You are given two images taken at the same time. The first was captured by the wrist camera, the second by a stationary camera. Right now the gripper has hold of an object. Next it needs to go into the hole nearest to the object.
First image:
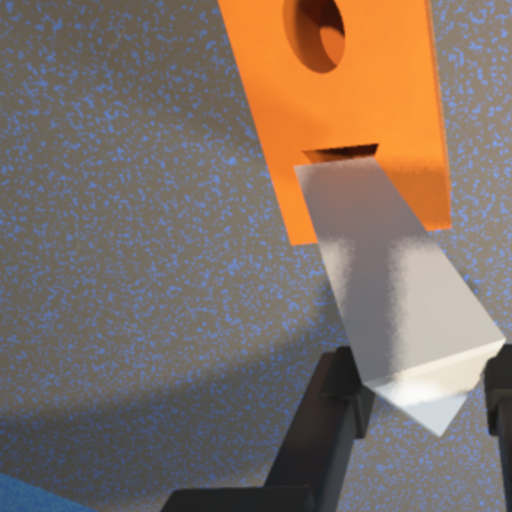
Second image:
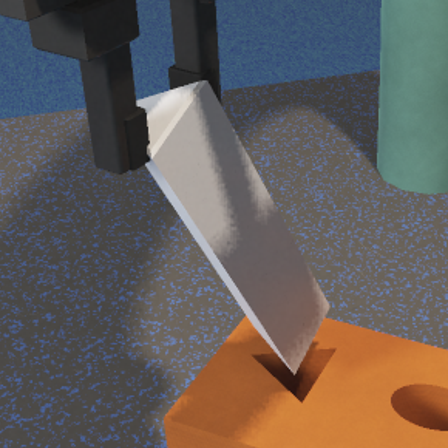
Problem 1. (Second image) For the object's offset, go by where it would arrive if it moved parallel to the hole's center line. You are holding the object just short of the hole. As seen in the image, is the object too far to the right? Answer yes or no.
No
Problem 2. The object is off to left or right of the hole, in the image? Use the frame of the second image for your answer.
Left
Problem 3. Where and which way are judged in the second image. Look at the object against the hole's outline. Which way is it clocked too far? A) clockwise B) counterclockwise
A
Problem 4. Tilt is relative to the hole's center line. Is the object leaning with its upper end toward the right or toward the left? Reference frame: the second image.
Its upper end is leaning toward the left.
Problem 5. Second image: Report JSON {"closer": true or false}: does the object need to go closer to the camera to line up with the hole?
{"closer": true}
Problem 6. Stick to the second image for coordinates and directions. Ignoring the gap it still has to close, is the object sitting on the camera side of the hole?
No
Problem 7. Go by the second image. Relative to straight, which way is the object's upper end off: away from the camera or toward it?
Its upper end is off toward the camera.
